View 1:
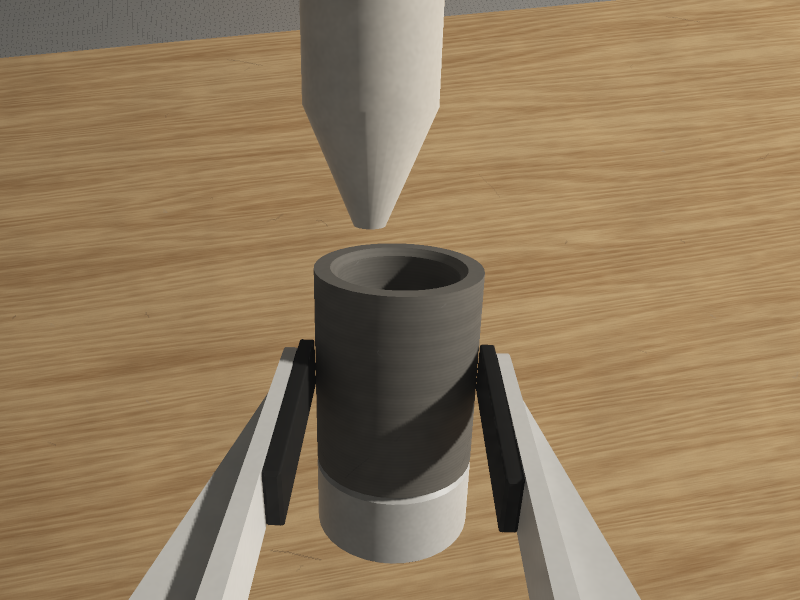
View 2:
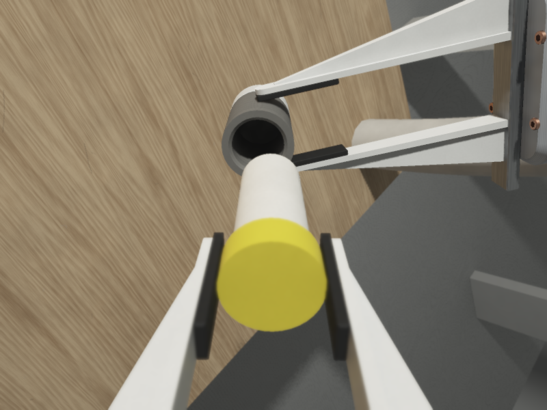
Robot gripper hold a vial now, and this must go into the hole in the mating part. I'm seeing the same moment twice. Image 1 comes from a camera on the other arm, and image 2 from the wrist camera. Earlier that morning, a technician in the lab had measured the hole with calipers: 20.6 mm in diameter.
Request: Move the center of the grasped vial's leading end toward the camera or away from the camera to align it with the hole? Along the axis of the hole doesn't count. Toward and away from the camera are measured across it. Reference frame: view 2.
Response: Toward

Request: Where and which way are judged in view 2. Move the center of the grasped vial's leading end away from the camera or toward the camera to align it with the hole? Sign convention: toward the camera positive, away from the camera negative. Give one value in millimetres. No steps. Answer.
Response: 3.9

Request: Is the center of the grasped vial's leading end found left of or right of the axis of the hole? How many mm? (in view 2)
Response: Right, 4.9 mm

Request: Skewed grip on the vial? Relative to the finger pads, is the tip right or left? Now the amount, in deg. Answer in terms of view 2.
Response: Left, 1°

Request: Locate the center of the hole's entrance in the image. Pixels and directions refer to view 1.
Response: [399, 266]

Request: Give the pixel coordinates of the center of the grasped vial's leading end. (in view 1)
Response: [369, 225]

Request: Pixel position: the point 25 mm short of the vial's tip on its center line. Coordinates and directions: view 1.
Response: [371, 54]

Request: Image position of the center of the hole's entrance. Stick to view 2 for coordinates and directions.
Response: [258, 146]

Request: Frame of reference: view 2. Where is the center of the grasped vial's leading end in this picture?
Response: [270, 163]

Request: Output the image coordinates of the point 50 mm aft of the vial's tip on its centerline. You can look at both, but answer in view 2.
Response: [271, 226]

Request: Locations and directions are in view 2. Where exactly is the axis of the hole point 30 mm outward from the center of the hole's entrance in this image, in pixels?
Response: [256, 175]

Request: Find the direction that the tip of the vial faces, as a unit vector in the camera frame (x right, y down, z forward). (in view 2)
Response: [-0.01, -0.44, 0.90]

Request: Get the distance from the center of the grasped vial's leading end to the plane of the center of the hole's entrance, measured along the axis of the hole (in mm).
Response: 8.0 mm

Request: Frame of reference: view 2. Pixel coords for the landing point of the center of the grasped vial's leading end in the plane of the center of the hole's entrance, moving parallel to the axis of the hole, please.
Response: [270, 156]

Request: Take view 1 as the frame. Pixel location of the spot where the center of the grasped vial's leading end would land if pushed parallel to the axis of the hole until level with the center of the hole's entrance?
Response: [369, 273]

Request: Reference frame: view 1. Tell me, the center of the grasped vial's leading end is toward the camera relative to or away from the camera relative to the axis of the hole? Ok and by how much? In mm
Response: Toward, 3.8 mm
